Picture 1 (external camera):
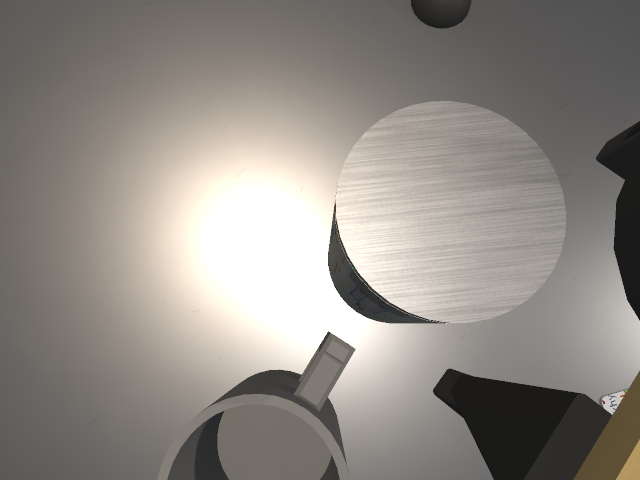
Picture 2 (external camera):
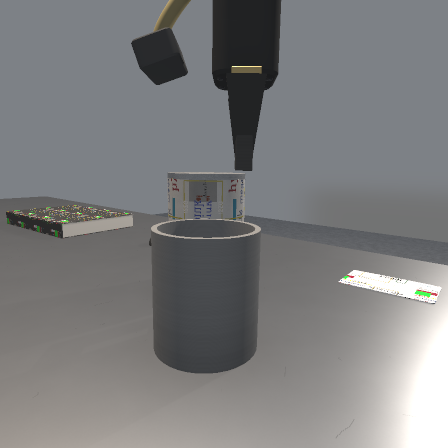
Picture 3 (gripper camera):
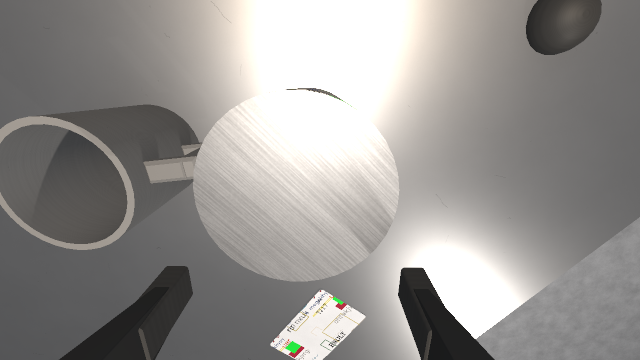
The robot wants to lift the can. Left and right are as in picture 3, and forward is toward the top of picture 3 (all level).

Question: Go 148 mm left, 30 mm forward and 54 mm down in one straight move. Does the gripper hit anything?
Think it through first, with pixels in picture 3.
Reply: Path of the gripper's tip: (295, 281) to (32, 167)
Height above the table: 114 mm to 59 mm
After 15 mm, a finger hits the can at (365, 256).
Answer: Yes.
